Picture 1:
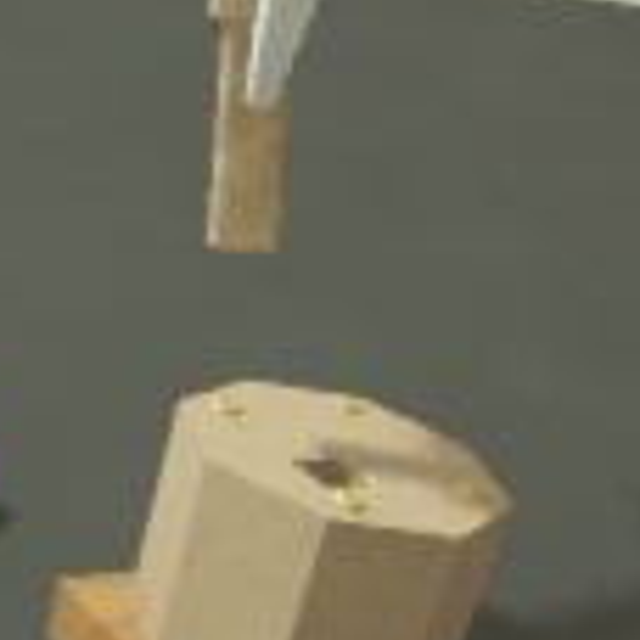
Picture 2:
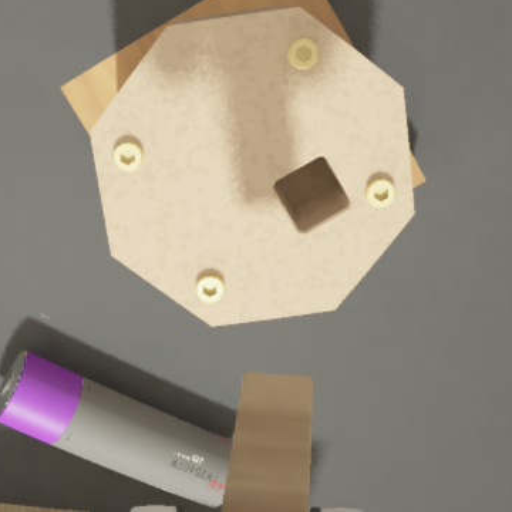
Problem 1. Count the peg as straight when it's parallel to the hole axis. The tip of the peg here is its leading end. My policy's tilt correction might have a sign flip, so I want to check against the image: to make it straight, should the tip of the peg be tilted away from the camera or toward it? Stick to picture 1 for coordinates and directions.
The tip should be tilted away from the camera.
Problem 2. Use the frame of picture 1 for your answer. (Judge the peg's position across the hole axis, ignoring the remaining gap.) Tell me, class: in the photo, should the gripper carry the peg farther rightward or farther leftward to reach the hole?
It should carry it farther rightward.
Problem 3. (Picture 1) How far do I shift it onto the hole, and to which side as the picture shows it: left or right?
25.2 mm to the right
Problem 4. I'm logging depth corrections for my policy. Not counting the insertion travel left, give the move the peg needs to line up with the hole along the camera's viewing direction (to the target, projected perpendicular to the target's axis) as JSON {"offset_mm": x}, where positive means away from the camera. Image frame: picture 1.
{"offset_mm": -3.3}
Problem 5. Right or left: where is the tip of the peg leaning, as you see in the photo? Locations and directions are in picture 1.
right
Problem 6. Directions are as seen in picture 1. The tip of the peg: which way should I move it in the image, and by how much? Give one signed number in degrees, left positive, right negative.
10°
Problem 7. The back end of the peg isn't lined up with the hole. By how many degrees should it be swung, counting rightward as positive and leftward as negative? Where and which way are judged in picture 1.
+10°
